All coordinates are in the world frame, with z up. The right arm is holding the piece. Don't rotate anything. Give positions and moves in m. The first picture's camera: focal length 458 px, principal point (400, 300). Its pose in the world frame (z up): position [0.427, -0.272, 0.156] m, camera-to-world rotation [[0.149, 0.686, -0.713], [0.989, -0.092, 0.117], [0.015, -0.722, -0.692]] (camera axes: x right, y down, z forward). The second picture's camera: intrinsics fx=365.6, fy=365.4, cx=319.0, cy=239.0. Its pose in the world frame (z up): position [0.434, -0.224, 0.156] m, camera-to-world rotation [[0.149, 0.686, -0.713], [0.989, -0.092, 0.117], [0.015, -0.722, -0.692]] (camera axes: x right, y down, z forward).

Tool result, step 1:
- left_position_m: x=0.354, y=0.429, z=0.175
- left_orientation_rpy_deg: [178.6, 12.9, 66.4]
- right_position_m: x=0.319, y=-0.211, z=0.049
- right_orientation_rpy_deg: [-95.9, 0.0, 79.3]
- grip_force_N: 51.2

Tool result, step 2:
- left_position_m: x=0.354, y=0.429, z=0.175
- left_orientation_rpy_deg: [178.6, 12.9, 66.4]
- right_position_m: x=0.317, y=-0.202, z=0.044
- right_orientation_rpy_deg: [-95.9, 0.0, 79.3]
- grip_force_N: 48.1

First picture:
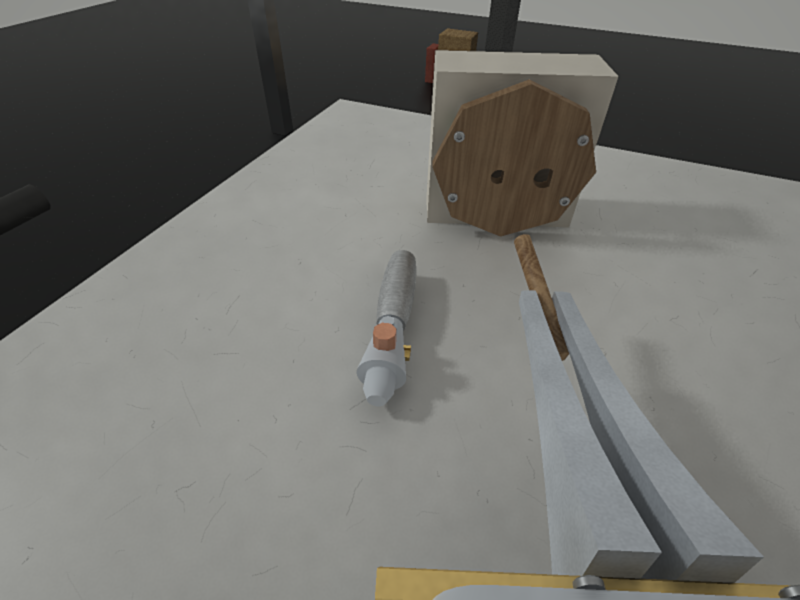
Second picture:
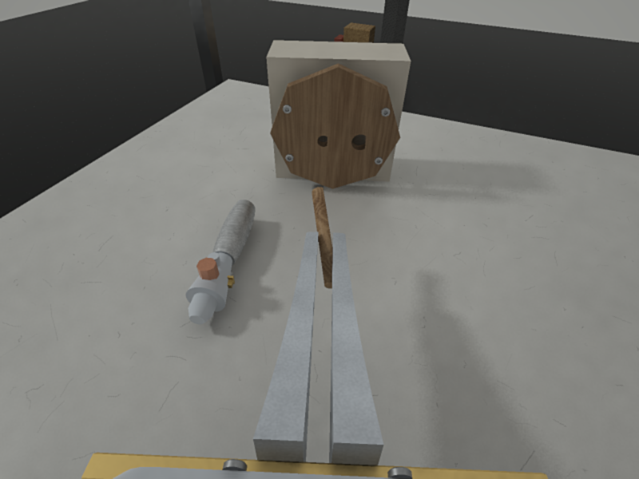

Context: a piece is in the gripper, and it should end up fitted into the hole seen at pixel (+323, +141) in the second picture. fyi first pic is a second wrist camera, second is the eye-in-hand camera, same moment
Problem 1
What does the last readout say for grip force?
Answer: 48.1 N

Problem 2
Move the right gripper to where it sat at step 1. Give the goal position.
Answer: x=0.319, y=-0.211, z=0.049
